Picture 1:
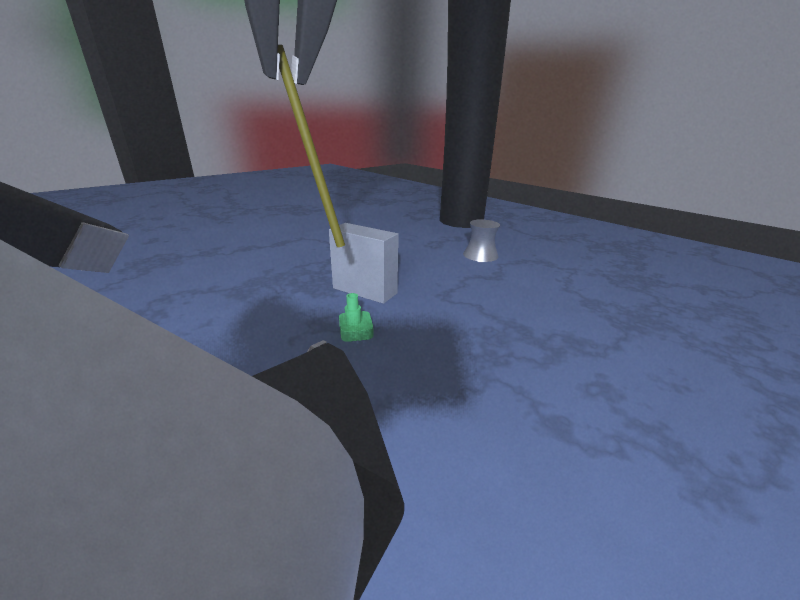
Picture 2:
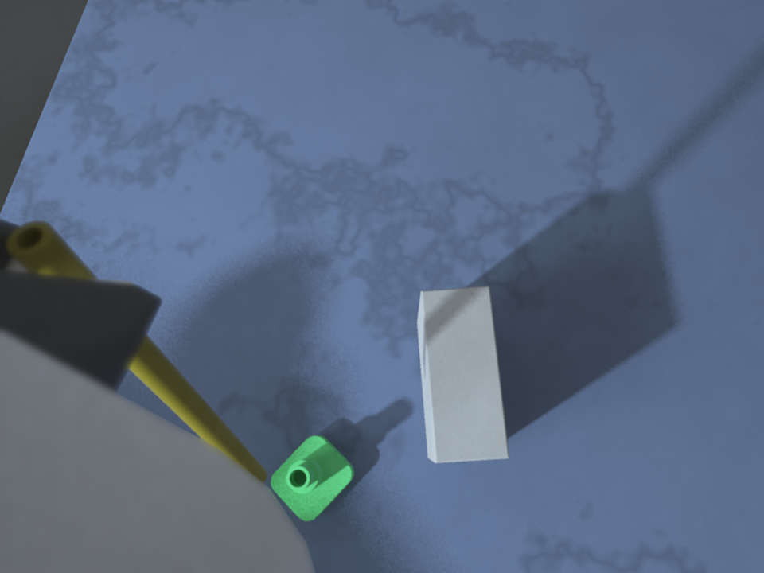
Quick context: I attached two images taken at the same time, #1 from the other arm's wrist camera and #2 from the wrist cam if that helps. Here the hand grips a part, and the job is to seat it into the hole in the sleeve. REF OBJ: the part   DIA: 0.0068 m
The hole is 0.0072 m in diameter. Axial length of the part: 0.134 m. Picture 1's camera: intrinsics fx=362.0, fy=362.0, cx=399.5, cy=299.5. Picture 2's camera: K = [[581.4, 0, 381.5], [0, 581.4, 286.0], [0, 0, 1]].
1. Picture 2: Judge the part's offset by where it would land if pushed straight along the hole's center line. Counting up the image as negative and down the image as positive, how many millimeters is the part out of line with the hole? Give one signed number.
-3.5 mm
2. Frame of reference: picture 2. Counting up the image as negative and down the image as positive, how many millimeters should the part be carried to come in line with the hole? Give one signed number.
+3.5 mm
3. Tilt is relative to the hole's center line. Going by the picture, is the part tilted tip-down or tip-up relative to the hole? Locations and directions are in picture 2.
tip-down
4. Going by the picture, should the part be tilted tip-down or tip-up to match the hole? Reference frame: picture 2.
tip-up
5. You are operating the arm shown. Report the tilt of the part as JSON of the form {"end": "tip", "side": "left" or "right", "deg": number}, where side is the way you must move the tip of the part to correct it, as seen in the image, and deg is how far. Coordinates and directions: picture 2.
{"end": "tip", "side": "left", "deg": 2}
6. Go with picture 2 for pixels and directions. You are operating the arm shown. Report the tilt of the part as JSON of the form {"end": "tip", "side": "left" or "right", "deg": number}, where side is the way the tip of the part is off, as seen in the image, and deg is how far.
{"end": "tip", "side": "right", "deg": 2}
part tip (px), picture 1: (341, 246)
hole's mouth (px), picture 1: (352, 295)
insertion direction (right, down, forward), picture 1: [-0.02, 0.88, 0.48]
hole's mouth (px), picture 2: (298, 478)
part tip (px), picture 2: (257, 476)
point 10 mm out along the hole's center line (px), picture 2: (293, 480)
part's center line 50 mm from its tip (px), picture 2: (210, 427)
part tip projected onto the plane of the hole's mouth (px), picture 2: (283, 469)
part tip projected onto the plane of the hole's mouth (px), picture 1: (343, 297)
